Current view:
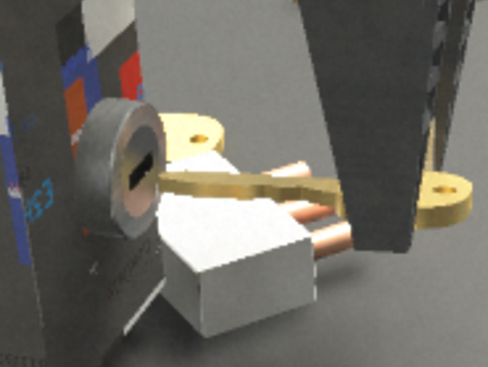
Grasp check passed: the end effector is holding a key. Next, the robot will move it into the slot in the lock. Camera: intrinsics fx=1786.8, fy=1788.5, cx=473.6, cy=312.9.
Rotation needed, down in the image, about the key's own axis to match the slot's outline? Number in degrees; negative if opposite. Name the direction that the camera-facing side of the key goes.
+13
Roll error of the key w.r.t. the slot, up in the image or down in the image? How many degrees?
up, 13 degrees
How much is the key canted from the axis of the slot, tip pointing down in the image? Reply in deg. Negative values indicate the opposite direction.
+4
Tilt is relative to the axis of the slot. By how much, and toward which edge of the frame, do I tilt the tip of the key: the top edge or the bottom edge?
4° toward the top edge
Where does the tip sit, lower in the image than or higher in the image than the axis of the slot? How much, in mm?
lower, 1.3 mm
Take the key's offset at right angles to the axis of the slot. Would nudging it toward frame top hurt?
No
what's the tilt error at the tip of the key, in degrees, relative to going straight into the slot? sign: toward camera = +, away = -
+7°
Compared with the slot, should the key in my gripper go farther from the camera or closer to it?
It should go closer to the camera.
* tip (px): [160, 182]
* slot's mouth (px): [140, 171]
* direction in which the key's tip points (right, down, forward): [-0.99, -0.07, 0.11]
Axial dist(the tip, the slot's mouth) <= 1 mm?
yes
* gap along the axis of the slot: 0.3 mm
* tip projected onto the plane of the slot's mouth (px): [158, 182]
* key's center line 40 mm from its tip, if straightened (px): [407, 214]
